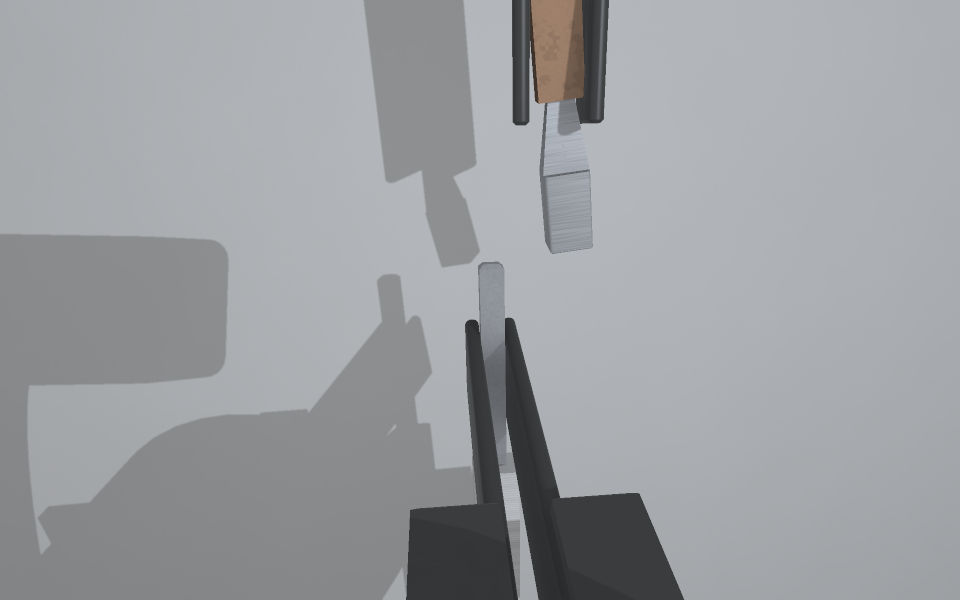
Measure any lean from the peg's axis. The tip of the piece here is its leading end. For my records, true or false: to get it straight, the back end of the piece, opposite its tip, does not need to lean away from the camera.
False
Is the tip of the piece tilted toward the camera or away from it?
away
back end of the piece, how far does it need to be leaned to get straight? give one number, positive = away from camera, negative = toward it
+10.0°
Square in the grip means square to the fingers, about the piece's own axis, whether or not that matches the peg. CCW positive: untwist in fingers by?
-6.8°
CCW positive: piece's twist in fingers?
+6.8°
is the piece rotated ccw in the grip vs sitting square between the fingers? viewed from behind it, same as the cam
yes
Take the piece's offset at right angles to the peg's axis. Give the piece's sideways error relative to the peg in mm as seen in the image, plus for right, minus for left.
+18.2 mm
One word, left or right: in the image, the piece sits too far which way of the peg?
right
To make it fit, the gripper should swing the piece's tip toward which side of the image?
Left
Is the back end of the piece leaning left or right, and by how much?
Left, 5.2°
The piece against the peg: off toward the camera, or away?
away
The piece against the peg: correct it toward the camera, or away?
toward the camera
